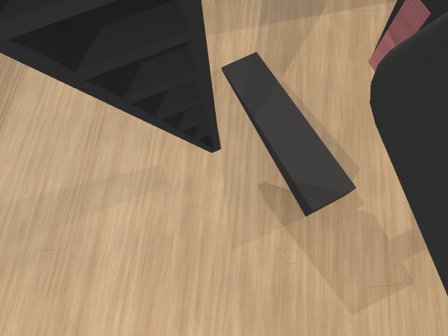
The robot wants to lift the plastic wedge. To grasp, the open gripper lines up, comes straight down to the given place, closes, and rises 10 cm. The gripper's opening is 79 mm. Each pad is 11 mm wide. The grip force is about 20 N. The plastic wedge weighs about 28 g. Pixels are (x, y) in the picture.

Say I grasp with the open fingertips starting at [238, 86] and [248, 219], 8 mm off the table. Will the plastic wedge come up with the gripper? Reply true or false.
false
